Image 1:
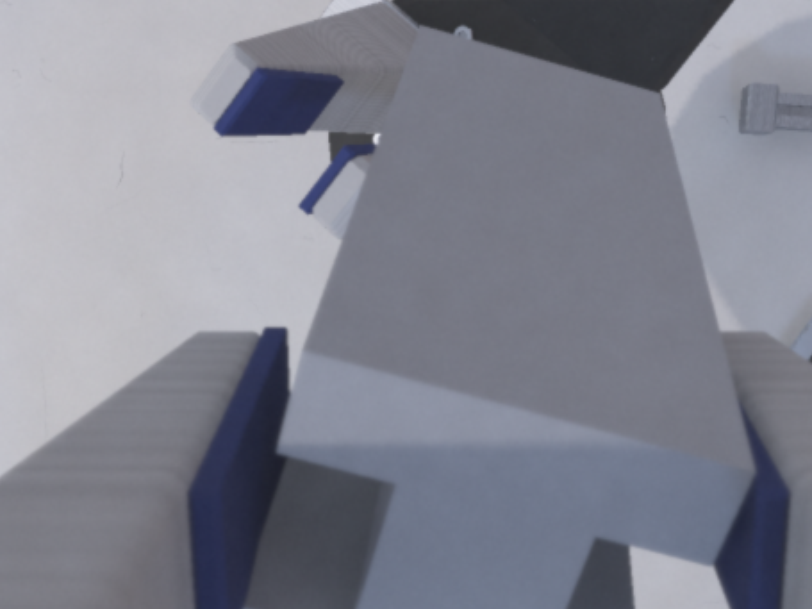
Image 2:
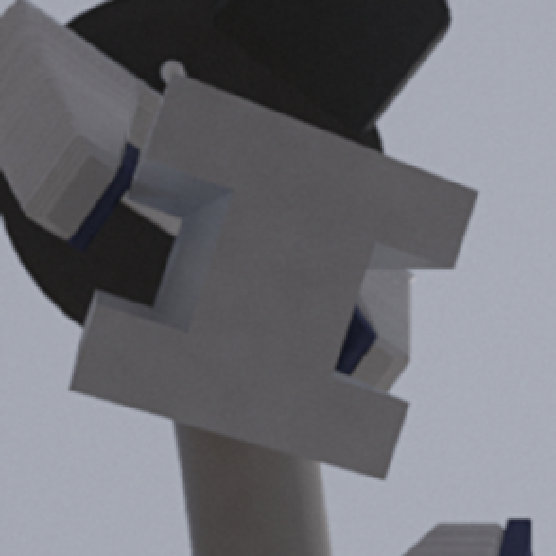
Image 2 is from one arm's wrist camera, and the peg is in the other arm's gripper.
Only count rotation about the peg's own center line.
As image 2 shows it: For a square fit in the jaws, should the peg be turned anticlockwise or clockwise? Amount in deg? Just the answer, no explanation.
15° clockwise
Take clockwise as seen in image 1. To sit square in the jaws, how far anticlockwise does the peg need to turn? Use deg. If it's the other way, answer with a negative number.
+15
